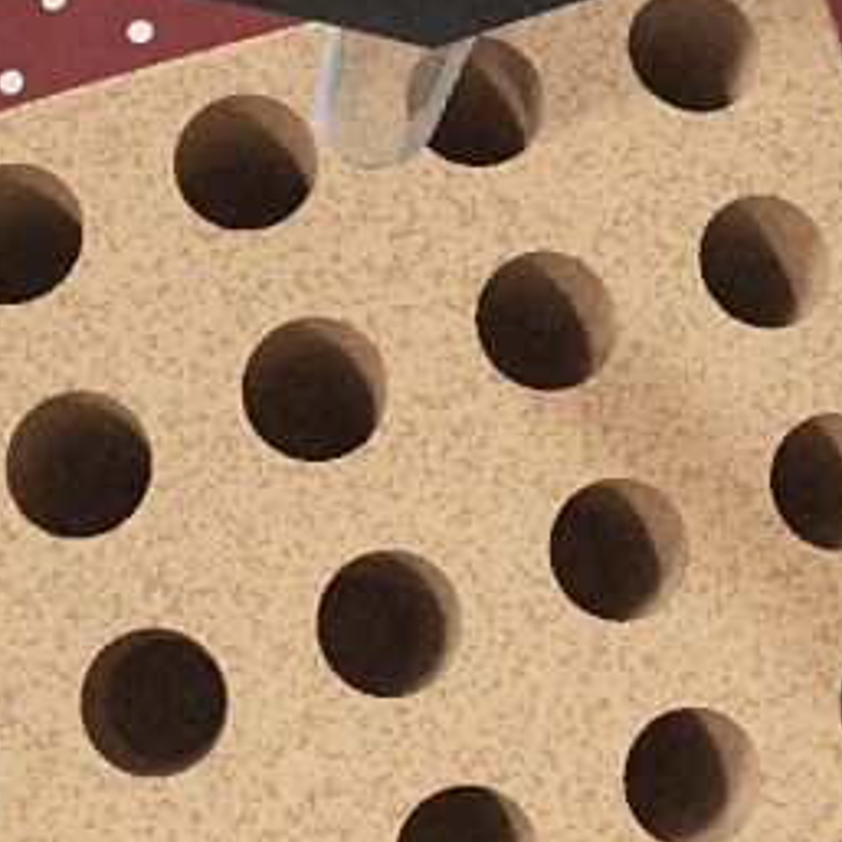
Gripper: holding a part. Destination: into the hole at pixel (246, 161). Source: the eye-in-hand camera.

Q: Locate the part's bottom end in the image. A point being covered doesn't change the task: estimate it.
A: [374, 113]

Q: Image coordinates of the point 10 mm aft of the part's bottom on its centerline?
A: [385, 79]

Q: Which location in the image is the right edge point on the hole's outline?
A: [317, 173]

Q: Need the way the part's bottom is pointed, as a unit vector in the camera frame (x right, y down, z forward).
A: [-0.25, -0.03, 0.97]

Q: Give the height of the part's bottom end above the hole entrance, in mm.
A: 16.3

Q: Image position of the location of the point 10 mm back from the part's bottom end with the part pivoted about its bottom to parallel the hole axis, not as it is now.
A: [385, 79]

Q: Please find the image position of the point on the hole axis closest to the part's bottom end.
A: [250, 113]

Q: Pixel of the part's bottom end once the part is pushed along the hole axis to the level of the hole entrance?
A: [359, 160]

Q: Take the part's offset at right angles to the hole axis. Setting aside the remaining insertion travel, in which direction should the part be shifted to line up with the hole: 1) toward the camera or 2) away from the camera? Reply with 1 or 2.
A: 1

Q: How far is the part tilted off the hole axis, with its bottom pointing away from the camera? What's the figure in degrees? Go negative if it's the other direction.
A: 0
